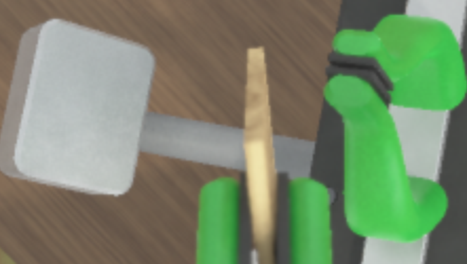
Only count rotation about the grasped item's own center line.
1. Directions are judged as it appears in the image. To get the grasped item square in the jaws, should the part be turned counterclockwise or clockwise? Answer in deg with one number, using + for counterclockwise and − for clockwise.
-5
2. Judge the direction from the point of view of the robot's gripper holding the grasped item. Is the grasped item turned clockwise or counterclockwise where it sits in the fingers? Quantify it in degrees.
Counterclockwise, 5°
